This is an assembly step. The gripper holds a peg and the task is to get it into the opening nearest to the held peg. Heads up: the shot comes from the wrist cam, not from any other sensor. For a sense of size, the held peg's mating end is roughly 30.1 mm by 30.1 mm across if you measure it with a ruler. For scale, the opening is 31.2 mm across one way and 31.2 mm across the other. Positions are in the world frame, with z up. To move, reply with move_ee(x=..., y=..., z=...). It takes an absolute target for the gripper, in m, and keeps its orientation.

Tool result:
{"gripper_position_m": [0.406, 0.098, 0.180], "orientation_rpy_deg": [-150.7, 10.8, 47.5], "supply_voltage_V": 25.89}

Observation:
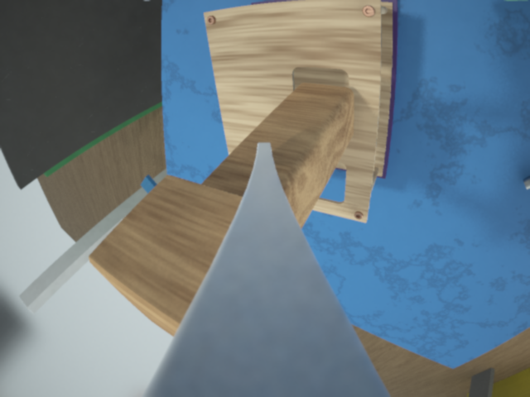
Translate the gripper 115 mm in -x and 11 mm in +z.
move_ee(x=0.291, y=0.098, z=0.191)

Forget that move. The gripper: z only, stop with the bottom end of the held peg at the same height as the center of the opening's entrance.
move_ee(x=0.406, y=0.098, z=0.178)
